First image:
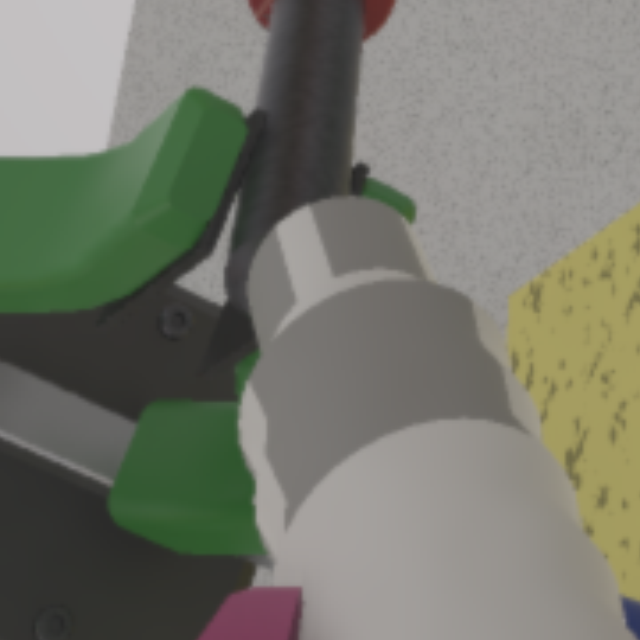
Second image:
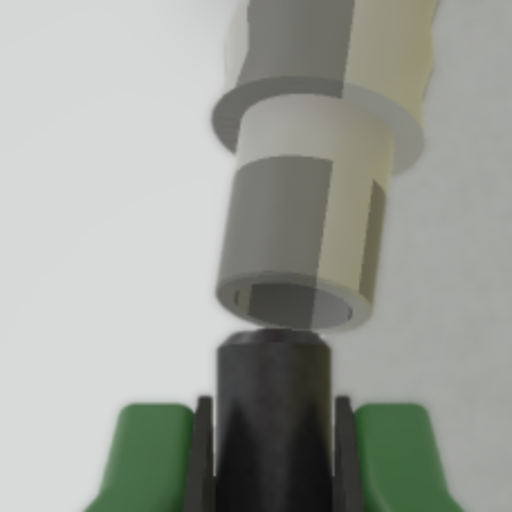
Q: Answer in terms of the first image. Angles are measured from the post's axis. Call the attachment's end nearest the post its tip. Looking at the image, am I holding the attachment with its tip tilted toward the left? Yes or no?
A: Yes

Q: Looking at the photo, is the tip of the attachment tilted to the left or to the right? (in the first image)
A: To the left.

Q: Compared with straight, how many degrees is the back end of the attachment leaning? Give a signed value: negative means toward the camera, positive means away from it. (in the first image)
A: -8°

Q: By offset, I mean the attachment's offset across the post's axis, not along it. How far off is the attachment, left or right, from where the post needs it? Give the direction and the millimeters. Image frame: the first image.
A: 5 mm right

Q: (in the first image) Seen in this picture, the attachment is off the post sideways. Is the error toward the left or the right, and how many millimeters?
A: Toward the right, 5 mm

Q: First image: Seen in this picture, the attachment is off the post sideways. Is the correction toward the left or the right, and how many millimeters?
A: Toward the left, 5 mm

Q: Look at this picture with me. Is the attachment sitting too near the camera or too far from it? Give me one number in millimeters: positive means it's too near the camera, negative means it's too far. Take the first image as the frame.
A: +5 mm

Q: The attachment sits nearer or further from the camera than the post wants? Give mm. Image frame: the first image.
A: Nearer, 5 mm.
